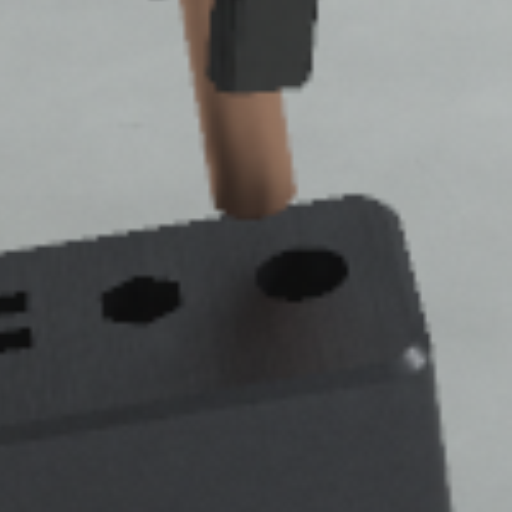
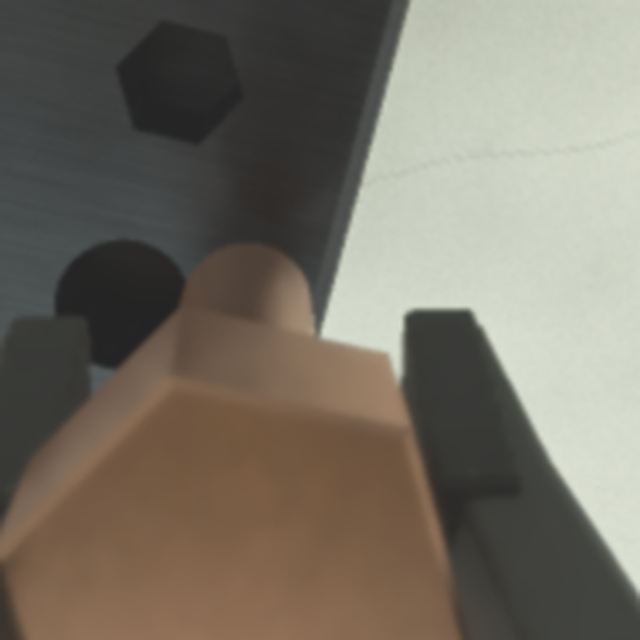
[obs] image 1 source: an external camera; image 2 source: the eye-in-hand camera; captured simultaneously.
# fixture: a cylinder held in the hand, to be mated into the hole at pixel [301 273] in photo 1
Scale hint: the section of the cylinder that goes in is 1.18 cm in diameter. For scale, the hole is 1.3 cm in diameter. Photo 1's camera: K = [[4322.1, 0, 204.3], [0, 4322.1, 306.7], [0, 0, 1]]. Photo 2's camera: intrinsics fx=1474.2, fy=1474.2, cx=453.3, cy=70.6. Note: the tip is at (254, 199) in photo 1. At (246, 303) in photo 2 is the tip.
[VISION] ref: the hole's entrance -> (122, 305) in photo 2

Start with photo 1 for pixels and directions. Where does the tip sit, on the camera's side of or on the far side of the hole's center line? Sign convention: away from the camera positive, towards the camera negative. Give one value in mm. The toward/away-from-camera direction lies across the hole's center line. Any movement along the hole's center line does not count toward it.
+10.9
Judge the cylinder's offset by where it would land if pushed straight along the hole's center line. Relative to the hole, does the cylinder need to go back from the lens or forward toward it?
Forward toward the lens, 10.9 mm.
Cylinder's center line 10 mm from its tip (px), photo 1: (245, 138)
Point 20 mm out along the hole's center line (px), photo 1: (283, 151)
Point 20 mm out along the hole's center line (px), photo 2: (101, 371)
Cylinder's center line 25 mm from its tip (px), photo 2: (244, 391)
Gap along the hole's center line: 6.1 mm
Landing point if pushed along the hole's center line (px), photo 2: (246, 286)
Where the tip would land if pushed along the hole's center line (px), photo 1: (260, 235)
